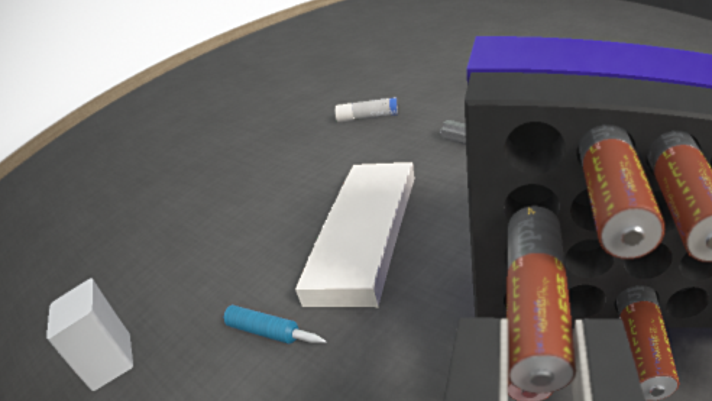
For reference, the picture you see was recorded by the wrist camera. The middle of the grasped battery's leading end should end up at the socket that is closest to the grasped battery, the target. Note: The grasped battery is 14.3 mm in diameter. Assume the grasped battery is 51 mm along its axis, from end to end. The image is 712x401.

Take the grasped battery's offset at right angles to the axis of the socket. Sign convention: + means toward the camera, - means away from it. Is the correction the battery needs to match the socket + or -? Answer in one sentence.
The correction is +.

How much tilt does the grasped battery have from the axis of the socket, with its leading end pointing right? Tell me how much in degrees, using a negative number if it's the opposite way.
0

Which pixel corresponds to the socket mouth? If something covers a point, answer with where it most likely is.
(531, 207)

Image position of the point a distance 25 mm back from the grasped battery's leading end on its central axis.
(537, 289)

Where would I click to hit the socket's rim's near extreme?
(530, 184)

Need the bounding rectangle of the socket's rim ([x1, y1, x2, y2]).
[504, 184, 559, 229]

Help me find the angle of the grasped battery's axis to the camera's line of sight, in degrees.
37

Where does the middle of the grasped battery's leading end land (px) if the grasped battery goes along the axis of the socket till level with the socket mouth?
(533, 209)

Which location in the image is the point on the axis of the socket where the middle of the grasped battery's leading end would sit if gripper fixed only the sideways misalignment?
(532, 224)

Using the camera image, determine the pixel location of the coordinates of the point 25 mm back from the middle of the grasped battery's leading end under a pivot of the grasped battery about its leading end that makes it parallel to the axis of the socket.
(537, 290)
